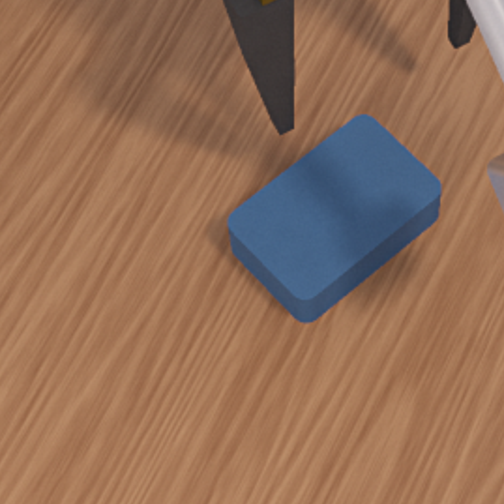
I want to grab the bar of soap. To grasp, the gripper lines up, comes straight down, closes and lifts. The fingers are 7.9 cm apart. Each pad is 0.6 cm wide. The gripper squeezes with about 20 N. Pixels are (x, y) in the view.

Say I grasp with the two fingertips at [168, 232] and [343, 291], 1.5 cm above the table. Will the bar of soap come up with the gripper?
No.
